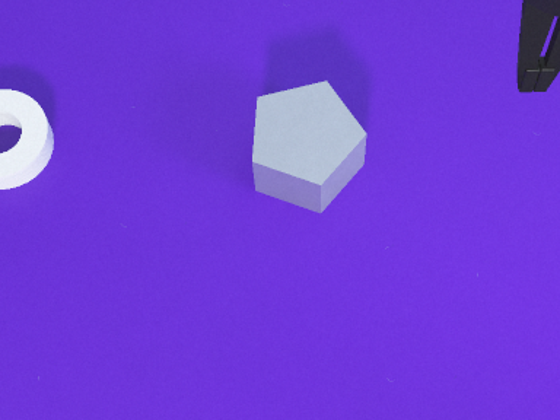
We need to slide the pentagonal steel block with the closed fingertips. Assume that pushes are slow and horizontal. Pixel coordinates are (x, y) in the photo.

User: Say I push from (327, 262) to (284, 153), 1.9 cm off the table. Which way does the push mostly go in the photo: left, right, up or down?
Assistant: up

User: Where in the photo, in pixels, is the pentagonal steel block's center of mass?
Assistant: (305, 146)

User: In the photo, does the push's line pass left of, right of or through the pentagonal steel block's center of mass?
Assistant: Left of it

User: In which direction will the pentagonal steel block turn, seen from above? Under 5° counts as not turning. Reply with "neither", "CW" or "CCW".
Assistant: CW
